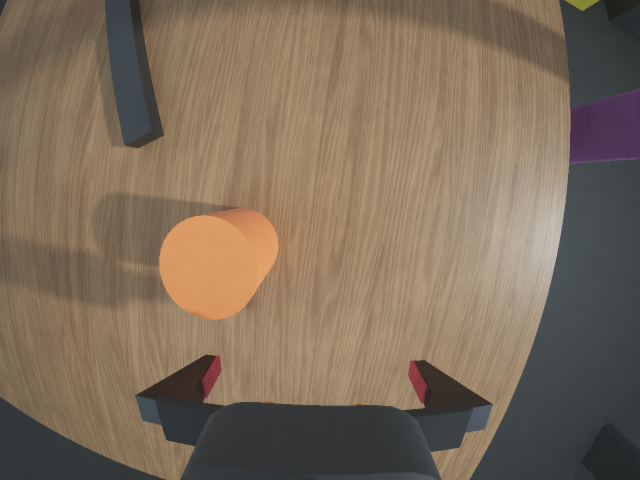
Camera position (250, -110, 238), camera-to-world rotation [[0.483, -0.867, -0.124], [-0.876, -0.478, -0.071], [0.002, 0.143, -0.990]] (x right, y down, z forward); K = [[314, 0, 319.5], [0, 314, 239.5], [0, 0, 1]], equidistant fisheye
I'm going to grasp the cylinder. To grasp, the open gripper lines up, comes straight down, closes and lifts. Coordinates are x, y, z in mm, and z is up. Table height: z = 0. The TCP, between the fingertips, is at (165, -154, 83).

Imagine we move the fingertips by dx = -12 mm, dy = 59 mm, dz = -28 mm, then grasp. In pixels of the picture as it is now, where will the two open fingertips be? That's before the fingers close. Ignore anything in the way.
(152, 311) and (310, 323)

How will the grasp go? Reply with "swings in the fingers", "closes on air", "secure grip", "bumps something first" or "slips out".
closes on air

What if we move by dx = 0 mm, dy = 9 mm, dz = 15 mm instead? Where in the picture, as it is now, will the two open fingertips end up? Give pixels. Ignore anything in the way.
(199, 368) and (402, 376)

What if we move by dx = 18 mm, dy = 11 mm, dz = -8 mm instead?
(219, 324) and (407, 329)

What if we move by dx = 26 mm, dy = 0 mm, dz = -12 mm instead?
(243, 320) and (427, 323)
